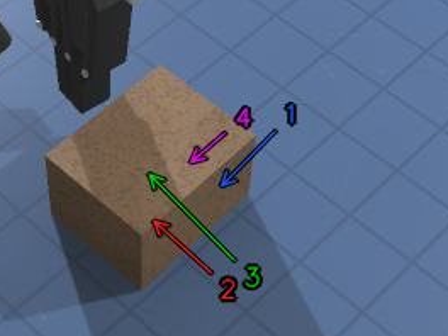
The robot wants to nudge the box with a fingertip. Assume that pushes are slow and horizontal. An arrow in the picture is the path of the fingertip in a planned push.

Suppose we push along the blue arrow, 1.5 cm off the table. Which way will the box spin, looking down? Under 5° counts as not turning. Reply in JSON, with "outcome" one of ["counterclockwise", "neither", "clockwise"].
{"outcome": "clockwise"}
